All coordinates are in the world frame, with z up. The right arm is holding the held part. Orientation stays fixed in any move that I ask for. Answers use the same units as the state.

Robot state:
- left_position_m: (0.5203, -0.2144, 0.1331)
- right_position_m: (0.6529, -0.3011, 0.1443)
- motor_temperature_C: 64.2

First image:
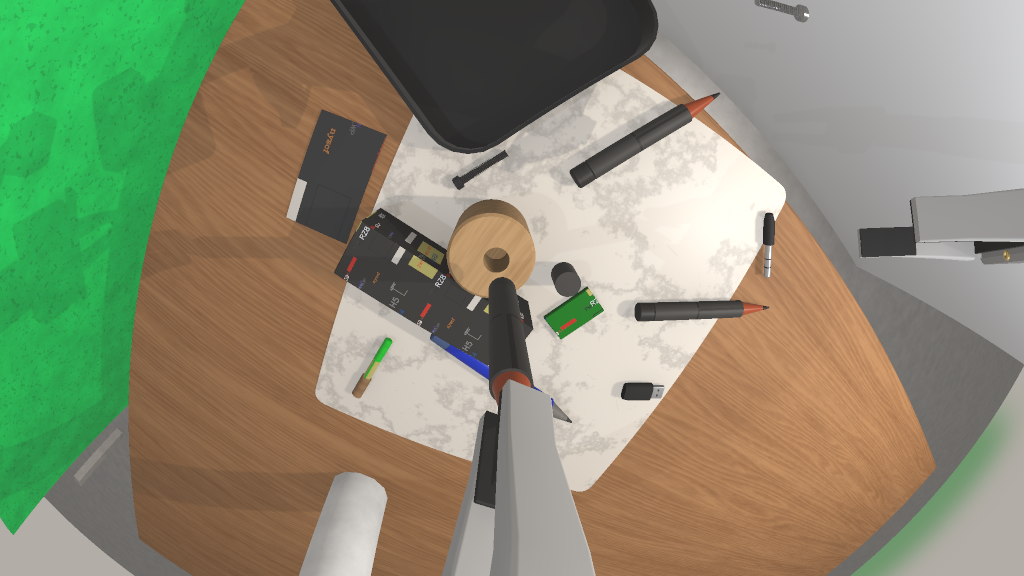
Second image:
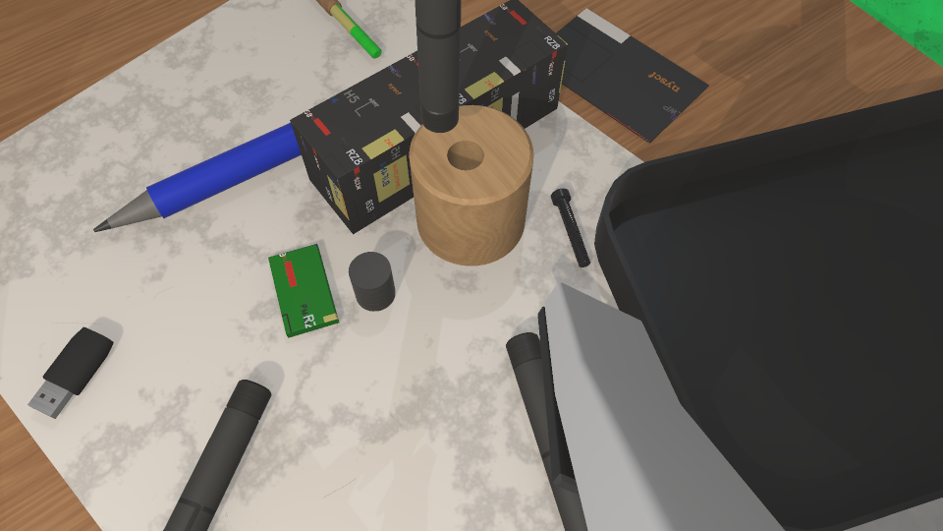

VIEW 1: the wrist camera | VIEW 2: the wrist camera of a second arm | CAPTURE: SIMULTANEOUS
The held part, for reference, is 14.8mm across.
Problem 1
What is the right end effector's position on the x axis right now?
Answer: 0.6529 m
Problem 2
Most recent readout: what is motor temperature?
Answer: 64.2 C
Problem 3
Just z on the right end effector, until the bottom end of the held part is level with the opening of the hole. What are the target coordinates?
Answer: (0.6529, -0.3011, 0.1215)
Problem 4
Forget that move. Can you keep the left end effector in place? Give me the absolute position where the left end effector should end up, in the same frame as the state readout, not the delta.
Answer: (0.5203, -0.2144, 0.1331)
